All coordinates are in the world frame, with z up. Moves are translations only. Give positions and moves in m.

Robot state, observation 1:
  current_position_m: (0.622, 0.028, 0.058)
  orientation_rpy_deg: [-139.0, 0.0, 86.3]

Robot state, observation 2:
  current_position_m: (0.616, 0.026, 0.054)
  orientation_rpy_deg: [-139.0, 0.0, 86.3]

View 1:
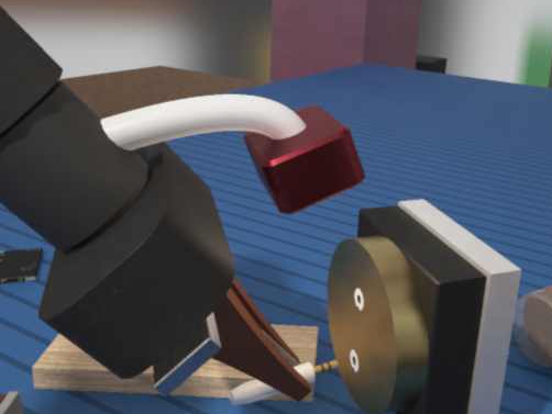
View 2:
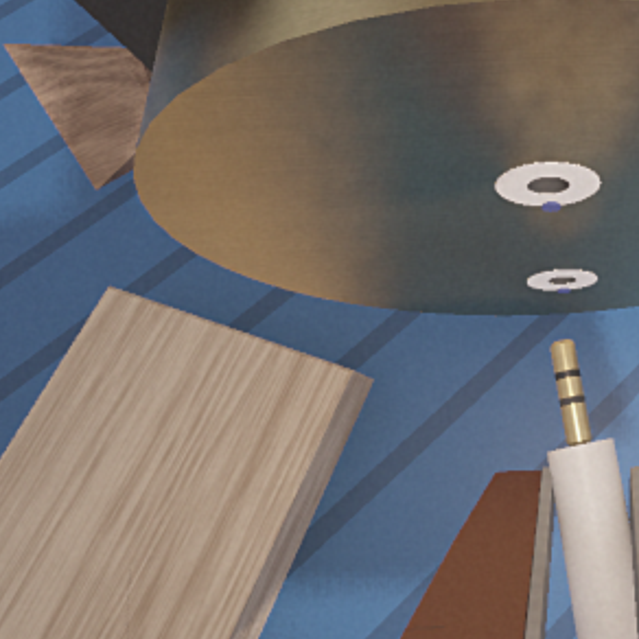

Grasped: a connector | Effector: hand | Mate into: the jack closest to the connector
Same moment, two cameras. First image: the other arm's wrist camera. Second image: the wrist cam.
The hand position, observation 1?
(0.622, 0.028, 0.058)

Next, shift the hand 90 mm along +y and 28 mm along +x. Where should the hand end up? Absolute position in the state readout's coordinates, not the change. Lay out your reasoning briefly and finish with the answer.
Now at (0.616, 0.026, 0.054)
Move by (0.028, 0.090, 0.000)
x: 0.616 + 0.028 = 0.644
y: 0.026 + 0.090 = 0.116
z: 0.054 + 0.000 = 0.054
Final answer: (0.644, 0.116, 0.054)

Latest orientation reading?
[-139.0, 0.0, 86.3]
